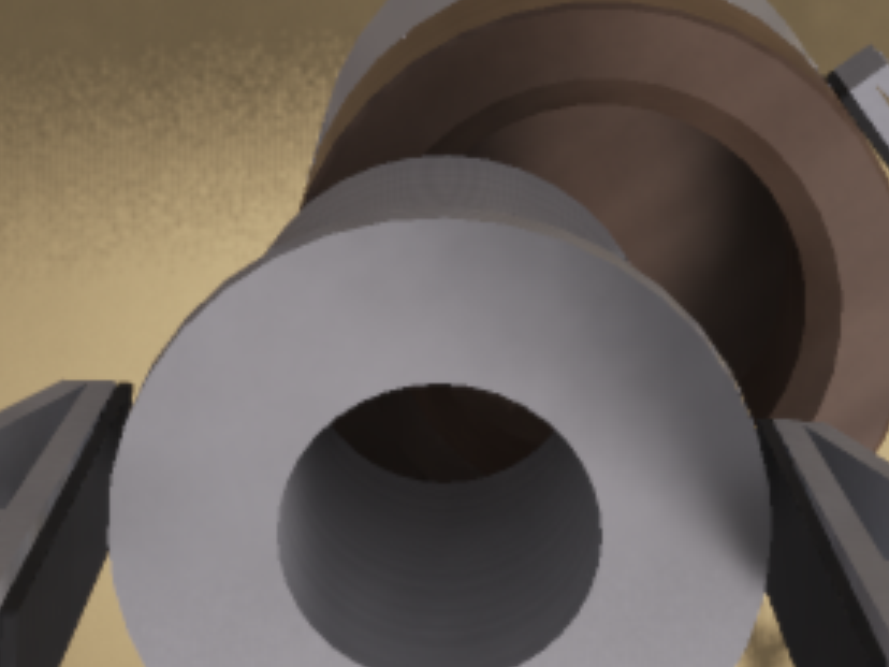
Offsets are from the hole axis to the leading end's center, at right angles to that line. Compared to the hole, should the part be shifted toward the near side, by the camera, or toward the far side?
Toward the near side, 2 mm.
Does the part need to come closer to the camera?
Yes.
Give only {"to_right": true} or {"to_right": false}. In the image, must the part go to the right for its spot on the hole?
{"to_right": true}
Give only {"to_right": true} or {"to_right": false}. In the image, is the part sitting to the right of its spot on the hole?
{"to_right": false}
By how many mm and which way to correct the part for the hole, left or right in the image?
10 mm right
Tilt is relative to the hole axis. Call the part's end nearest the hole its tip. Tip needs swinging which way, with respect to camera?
Away from the camera.
